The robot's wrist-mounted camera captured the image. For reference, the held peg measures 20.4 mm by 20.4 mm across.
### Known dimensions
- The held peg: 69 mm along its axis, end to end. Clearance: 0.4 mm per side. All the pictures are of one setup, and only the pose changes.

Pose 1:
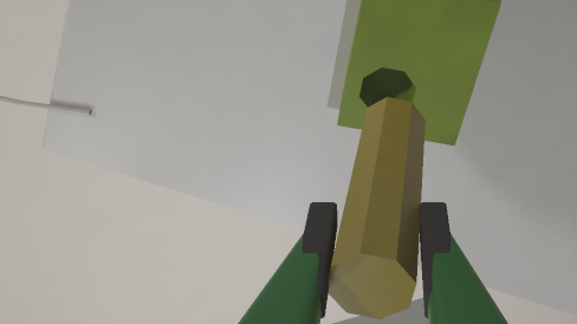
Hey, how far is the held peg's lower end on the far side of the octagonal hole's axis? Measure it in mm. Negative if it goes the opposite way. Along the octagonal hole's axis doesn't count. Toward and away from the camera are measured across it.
-5.4
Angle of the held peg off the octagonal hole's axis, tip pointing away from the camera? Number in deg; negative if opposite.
1
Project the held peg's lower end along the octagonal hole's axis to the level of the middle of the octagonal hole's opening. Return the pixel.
[393, 80]
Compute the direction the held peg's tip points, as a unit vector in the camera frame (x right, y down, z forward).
[0.08, -0.45, 0.89]

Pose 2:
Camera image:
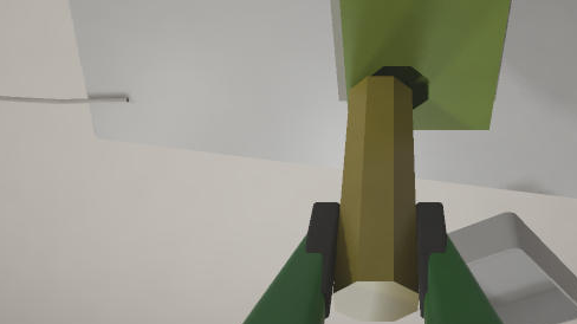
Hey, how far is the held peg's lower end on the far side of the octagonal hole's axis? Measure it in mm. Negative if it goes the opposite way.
3.4
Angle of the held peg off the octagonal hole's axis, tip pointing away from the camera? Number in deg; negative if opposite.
0
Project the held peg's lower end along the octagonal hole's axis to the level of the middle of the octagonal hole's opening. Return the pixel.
[381, 97]
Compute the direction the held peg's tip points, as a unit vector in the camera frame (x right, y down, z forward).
[0.00, -0.65, 0.76]

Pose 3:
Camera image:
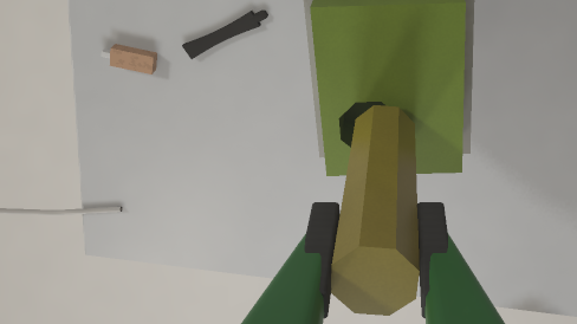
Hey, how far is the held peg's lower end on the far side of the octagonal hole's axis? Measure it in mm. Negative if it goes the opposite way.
-0.3
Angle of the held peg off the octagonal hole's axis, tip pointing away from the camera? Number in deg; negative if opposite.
2
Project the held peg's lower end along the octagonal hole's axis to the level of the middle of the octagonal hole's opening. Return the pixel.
[384, 128]
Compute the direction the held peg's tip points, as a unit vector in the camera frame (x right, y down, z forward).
[0.02, -0.38, 0.92]

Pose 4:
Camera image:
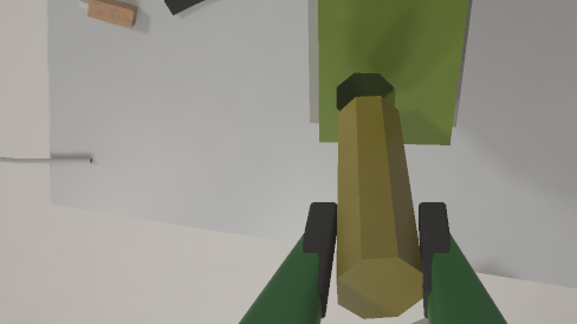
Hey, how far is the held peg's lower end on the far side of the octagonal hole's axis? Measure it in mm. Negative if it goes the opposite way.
1.7
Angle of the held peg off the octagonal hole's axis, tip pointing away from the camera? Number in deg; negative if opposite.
0
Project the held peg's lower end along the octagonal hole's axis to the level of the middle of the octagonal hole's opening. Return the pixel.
[369, 102]
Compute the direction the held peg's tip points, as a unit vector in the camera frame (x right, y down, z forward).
[-0.08, -0.47, 0.88]

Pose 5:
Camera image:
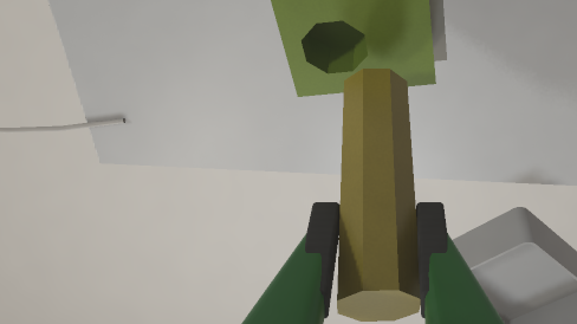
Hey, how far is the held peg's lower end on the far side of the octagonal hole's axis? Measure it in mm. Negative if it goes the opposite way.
7.5
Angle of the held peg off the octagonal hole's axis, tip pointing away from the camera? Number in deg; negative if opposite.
-9
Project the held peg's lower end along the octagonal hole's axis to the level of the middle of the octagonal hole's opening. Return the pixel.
[375, 68]
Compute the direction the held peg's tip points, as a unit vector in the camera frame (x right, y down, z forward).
[-0.04, -0.73, 0.69]

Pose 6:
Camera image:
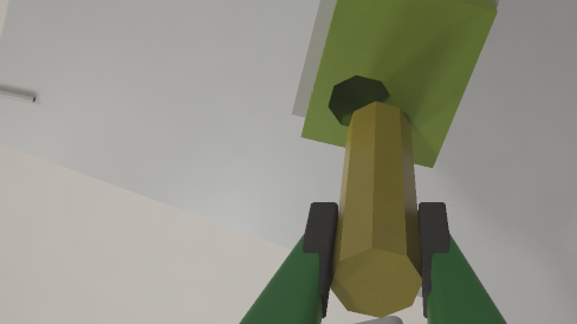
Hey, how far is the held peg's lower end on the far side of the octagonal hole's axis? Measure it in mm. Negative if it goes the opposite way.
7.8
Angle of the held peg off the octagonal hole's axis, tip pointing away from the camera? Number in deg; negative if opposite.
4
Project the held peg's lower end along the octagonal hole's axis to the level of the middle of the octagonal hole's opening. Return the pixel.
[379, 123]
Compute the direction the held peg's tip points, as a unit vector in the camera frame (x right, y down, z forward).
[-0.02, -0.41, 0.91]

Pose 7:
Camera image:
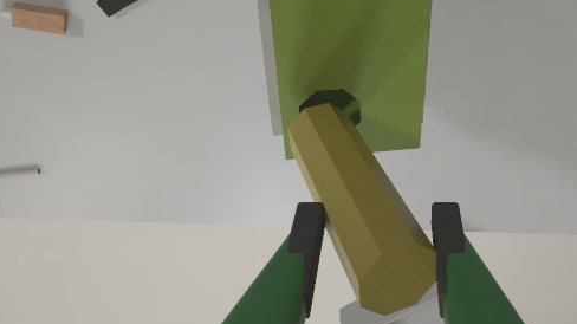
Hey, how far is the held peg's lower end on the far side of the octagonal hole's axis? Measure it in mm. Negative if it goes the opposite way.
2.2
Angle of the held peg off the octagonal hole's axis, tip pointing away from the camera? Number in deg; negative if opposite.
8
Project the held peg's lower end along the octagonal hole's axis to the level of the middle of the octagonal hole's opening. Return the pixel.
[318, 120]
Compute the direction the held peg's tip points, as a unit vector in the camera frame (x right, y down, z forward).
[-0.39, -0.40, 0.83]

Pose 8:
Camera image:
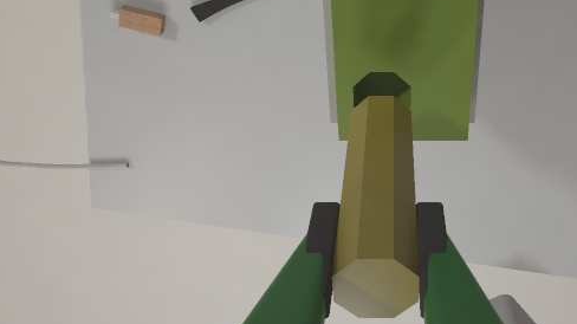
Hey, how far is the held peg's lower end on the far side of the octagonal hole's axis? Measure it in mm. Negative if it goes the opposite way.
0.0
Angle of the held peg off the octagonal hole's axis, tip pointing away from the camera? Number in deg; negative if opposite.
0
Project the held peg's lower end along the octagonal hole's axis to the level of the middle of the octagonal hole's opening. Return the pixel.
[382, 97]
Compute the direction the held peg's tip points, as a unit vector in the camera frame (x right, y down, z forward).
[0.00, -0.47, 0.88]
